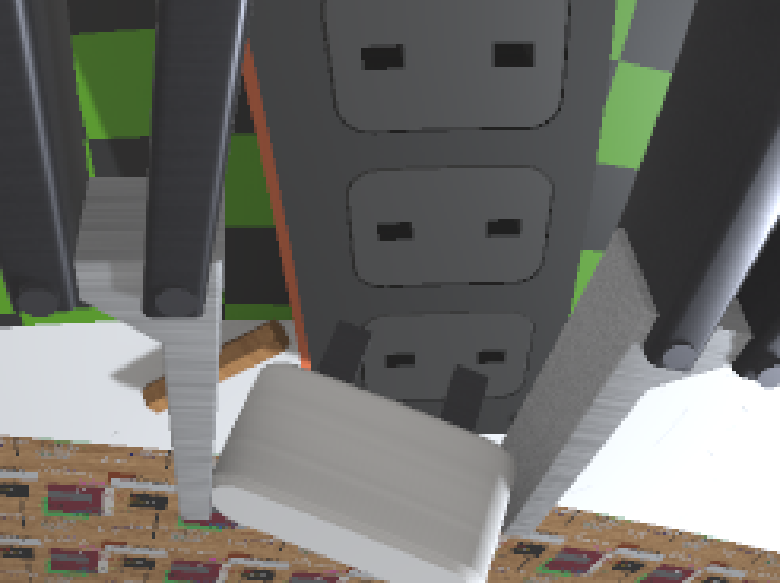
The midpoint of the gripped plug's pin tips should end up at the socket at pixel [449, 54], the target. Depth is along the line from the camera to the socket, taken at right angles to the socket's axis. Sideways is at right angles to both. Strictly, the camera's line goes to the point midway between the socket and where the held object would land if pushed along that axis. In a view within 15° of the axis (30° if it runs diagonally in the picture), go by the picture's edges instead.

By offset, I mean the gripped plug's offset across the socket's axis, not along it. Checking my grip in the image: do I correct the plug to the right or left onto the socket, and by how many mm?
Right, 18.1 mm
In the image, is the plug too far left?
Yes
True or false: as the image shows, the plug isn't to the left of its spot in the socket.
False
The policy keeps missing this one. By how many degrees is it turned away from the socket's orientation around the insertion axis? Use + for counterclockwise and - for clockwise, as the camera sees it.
-13°
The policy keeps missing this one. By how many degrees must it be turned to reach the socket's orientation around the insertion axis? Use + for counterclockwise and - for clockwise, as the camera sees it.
13°
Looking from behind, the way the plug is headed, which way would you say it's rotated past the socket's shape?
Clockwise.
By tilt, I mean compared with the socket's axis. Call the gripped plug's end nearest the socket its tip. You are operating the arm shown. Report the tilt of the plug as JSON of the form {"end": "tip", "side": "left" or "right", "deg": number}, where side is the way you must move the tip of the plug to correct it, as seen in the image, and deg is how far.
{"end": "tip", "side": "left", "deg": 20}
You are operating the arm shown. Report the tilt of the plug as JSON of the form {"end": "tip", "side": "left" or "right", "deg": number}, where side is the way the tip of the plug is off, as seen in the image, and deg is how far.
{"end": "tip", "side": "right", "deg": 20}
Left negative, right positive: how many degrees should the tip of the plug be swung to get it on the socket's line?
-20°
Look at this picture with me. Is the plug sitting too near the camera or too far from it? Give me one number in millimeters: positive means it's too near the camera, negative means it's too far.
-40.2 mm
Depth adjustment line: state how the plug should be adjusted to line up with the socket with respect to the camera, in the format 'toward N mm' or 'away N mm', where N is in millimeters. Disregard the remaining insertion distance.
toward 40.2 mm
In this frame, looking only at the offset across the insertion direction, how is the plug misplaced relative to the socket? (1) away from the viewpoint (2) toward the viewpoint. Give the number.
1
